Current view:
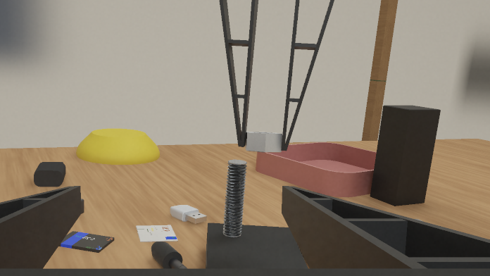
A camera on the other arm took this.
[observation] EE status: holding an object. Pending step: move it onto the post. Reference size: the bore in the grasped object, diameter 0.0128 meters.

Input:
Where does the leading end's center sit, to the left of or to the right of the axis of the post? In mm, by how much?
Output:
14 mm right

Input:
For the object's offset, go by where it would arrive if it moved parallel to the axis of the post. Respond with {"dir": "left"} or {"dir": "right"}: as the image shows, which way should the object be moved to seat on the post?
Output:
{"dir": "left"}

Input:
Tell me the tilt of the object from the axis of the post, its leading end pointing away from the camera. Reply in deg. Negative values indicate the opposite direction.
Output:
-7

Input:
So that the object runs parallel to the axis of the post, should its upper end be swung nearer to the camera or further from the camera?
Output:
nearer

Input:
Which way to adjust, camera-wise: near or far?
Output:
Far.

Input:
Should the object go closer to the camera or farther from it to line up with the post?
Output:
Farther

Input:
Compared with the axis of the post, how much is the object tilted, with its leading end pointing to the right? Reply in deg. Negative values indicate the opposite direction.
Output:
2
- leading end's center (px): [262, 151]
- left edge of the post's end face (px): [228, 160]
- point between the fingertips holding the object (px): [262, 148]
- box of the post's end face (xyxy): [228, 159, 247, 163]
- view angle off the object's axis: 86°
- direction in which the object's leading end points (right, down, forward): [-0.04, 0.99, 0.14]
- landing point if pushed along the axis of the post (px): [261, 170]
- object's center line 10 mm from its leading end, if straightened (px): [264, 133]
